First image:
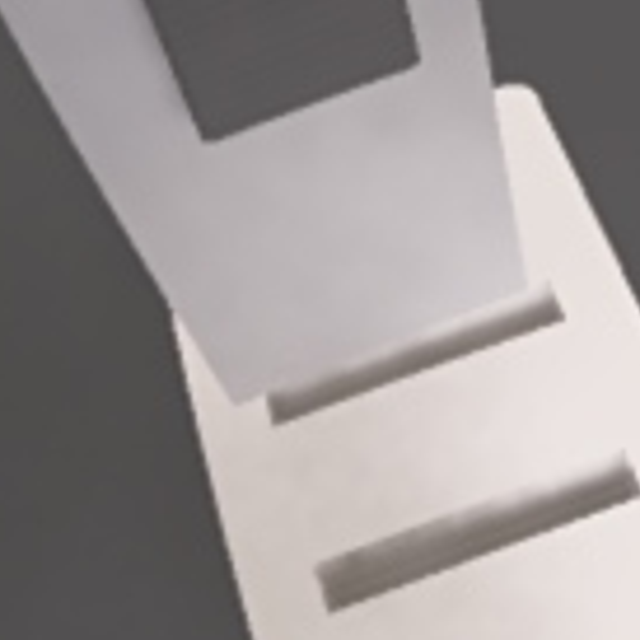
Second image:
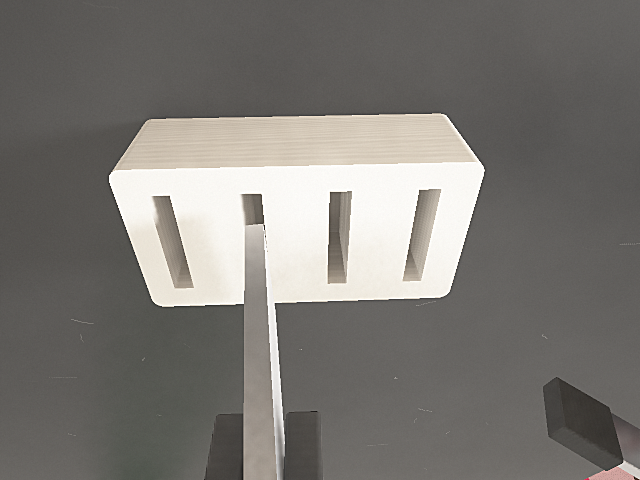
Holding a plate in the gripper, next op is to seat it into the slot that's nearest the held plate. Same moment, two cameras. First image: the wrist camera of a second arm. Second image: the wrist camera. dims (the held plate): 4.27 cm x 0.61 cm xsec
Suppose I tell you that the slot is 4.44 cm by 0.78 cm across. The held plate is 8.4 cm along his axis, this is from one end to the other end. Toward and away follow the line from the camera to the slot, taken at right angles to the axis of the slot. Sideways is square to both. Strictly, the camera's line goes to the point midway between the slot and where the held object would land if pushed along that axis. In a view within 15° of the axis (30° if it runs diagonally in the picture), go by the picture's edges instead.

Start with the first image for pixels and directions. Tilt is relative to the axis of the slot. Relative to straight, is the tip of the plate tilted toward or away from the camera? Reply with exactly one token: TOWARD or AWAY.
AWAY
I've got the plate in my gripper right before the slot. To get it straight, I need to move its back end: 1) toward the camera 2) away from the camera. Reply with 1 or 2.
2
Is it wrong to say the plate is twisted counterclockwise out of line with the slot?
No
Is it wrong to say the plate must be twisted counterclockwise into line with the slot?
Yes
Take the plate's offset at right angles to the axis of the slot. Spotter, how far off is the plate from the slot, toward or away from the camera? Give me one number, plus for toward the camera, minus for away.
+2.2 mm
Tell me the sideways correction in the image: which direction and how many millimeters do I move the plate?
Right, 3.9 mm
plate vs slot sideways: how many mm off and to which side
3.9 mm, left
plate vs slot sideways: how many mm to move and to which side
3.9 mm, right
